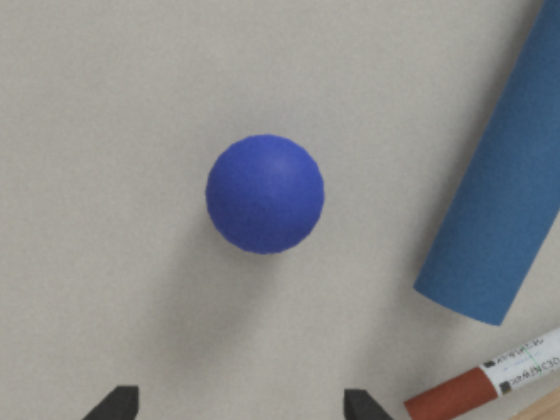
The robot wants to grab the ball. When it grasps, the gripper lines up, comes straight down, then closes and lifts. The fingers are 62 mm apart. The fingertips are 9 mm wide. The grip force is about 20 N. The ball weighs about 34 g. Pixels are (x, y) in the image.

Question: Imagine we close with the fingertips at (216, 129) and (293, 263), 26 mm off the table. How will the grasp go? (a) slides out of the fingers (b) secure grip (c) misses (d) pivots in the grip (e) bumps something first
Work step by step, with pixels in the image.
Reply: Way in: clear.
The fingers overlap it by 22 mm from their tips.
Width at the pads: 47 mm
Once gripped, the pads press on it about 10° from head-on.
Weight: about 34 g
Center of mass: (264, 195), 4 mm horizontally from the middle of where it's gripped
The pads can hold that.
Answer: b
